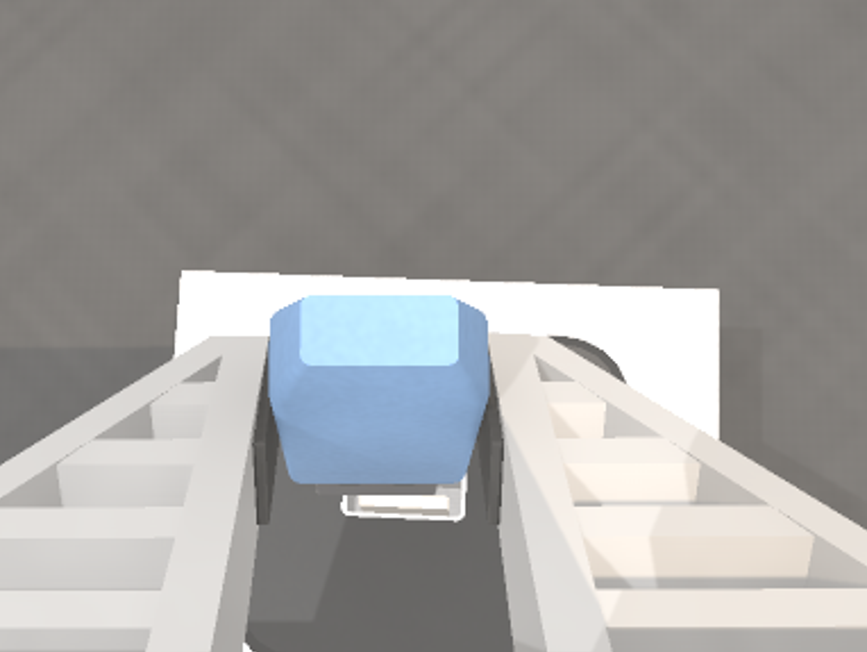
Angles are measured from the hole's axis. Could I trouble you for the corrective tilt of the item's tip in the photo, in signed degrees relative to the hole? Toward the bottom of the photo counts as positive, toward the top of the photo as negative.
-4°
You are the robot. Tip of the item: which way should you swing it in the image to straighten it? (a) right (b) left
a
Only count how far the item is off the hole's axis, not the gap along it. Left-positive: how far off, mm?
2 mm
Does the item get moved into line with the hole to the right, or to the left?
right
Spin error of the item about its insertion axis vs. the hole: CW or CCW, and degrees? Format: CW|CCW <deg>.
CCW 3
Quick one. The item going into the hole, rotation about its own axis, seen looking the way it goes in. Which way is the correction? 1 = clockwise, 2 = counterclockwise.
1
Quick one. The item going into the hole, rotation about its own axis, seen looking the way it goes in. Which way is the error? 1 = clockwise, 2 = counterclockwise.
2
